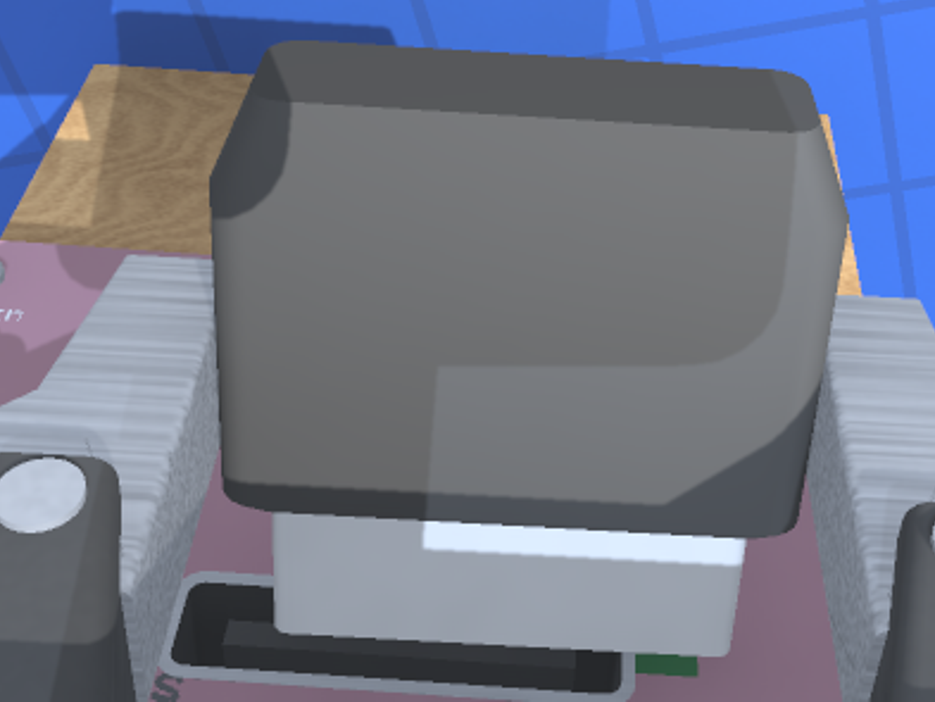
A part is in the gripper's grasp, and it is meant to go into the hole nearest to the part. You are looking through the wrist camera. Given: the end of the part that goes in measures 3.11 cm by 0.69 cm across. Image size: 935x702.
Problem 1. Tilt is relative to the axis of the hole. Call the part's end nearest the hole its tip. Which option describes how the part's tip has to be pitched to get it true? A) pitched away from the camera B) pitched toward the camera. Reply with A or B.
A
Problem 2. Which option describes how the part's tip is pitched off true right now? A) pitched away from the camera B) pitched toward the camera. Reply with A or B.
B
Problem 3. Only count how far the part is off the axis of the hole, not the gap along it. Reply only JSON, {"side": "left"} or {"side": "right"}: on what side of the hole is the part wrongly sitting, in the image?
{"side": "right"}
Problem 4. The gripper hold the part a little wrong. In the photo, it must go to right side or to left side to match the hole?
Left side
